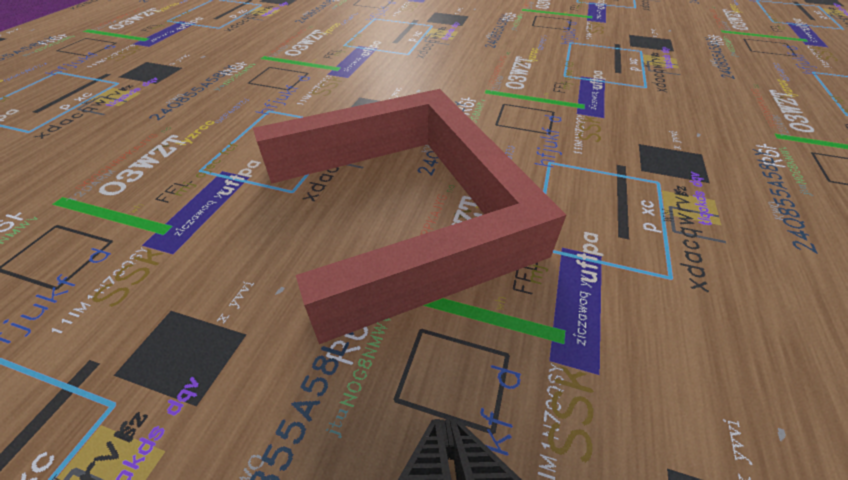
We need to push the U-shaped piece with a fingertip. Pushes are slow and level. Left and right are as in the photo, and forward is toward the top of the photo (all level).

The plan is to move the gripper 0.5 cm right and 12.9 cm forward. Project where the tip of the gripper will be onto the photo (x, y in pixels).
[445, 200]

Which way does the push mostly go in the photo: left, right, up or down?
up

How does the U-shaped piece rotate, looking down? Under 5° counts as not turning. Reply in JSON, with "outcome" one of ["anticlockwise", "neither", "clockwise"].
{"outcome": "anticlockwise"}

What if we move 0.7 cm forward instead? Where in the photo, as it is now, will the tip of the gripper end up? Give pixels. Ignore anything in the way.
[444, 407]

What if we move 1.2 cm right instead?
[477, 425]

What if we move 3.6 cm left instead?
[348, 425]
